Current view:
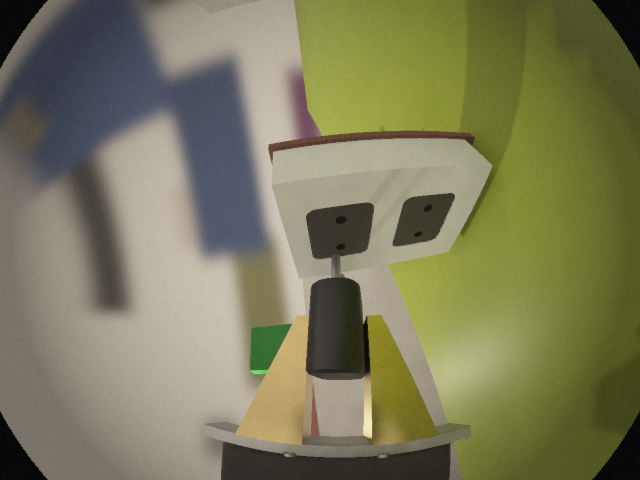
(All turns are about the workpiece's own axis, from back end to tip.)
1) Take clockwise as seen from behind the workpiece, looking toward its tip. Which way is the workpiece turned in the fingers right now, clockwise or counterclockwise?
counterclockwise
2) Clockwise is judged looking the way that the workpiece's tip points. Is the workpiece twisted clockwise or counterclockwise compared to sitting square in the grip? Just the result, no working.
counterclockwise
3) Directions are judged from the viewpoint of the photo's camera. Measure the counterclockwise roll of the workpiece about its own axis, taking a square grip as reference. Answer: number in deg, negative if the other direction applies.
8
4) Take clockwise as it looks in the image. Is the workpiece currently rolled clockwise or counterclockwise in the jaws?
counterclockwise
